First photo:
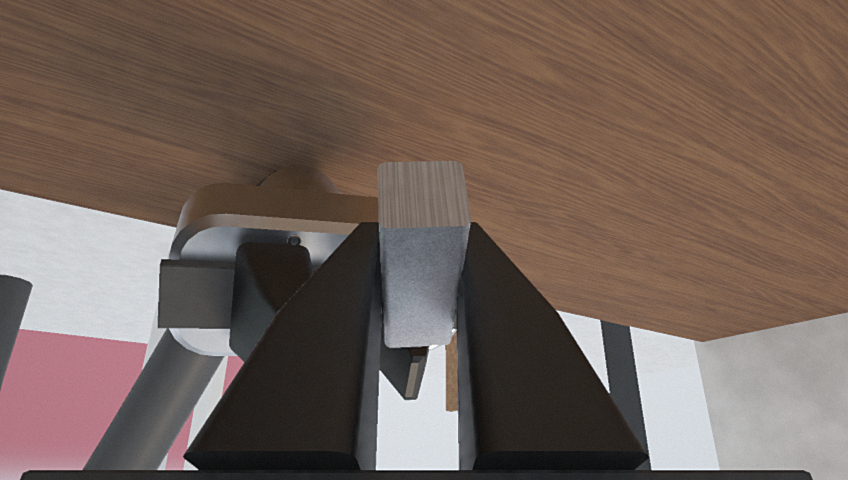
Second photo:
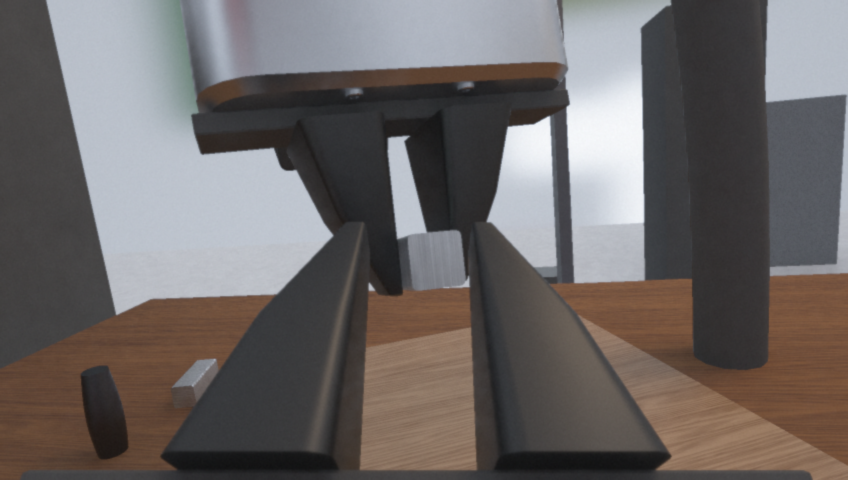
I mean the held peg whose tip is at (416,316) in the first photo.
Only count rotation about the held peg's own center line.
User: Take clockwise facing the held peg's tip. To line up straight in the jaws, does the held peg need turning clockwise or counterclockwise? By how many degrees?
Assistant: 4° counterclockwise
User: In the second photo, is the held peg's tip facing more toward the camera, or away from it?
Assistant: Toward
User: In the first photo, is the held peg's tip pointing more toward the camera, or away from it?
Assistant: Away
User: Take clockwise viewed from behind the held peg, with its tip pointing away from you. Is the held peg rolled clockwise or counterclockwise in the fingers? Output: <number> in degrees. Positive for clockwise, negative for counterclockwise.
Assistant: -4
